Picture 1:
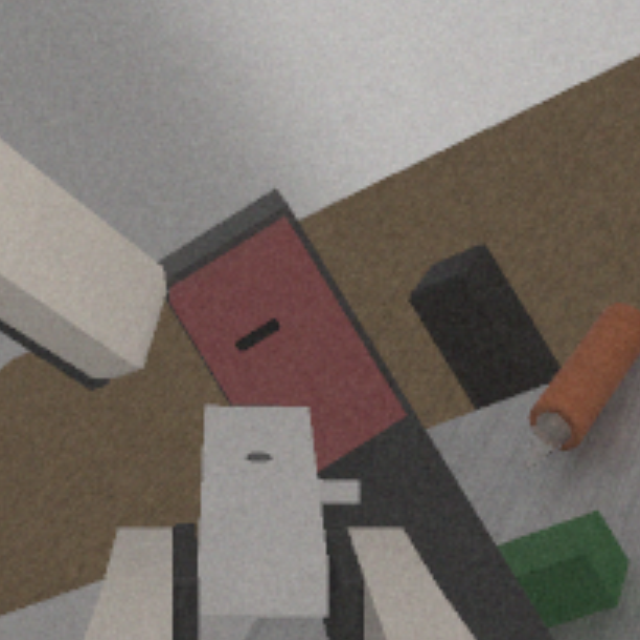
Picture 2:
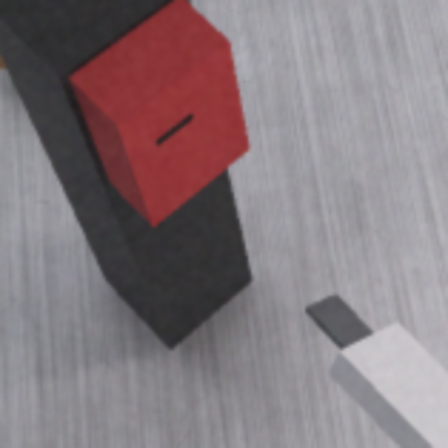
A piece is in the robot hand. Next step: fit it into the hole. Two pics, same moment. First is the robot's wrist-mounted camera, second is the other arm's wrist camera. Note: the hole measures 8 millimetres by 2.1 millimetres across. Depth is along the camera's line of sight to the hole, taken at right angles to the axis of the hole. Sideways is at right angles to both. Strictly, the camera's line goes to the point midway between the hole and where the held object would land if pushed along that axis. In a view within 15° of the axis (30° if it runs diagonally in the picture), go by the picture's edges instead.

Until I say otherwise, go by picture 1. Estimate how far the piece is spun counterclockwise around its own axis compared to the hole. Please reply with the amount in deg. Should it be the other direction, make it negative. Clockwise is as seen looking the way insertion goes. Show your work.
Across its leading end, its midline runs from (230,408) to (281,408)
Matched to the hole, that would run from (234,422) to (278,395)
So it's rolled about 32° clockwise
Final answer: -32
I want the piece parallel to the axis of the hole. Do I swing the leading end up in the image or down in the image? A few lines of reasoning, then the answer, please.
Leading end at (256,408)
50 mm back along its center line: (260,514)
If it were straight, that would be at (287,530)
The difference has a component of 15.6 px up in the image
At about 9.71 px/mm, that's 15.6 / 9.71 = 1.6 mm
Its back end leans asin(1.6 / 50) = 2° that way, so its leading end points down in the image
Final answer: Up
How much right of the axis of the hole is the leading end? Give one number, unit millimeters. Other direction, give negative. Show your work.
Leading end at (256,408), hole at (258,335)
Gap along the axis ≈ 40.1 mm
Pushed straight in, it lands at (240,346)
Its miss has a component of 17.8 px left
Scale that way ≈ 6.12 px/mm
Offset = 17.8 / 6.12 = 2.9 mm
Final answer: -2.9
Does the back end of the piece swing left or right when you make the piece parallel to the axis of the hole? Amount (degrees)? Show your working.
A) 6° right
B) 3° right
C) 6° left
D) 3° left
Leading end at (256,408)
50 mm back along its center line: (260,514)
If it were straight, that would be at (287,530)
The difference has a component of 26.9 px left
At about 9.57 px/mm, that's 26.9 / 9.57 = 2.8 mm
Its back end leans asin(2.8 / 50) = 3° that way, so its leading end points right
Final answer: B
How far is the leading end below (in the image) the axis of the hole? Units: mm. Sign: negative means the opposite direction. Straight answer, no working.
1.7
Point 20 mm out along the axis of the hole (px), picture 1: (266,362)
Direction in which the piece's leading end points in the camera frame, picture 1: [0.04, 0.06, 1.00]
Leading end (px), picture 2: (320,302)
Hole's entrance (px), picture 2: (174,129)
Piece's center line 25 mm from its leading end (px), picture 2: (428,414)
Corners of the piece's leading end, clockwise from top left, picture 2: (305,306), (336,292), (334,297), (303,311)
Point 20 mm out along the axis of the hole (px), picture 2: (252,206)
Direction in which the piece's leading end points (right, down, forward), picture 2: [-0.67, -0.62, 0.41]
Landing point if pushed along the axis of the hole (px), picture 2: (159,141)
